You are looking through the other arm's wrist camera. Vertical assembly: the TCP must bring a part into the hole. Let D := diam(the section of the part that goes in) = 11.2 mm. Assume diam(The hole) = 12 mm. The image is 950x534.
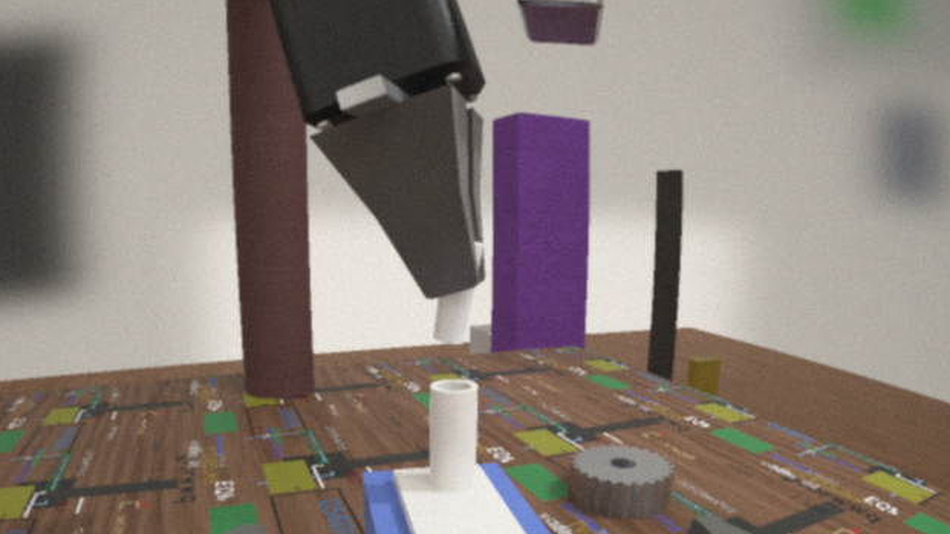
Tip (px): [448, 339]
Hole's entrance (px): [454, 385]
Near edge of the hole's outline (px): [454, 390]
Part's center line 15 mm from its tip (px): [455, 295]
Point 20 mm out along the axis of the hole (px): [454, 326]
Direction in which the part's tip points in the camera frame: [-0.16, 0.95, 0.28]
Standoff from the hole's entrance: 15.6 mm
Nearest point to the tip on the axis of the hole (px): [454, 340]
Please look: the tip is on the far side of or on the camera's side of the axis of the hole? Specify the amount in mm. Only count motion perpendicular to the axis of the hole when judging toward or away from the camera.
Far side, 0.4 mm
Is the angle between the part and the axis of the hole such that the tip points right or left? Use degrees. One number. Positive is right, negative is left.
-9.3
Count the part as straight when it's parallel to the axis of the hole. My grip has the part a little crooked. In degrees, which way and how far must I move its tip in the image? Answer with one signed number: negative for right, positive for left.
-9.3°
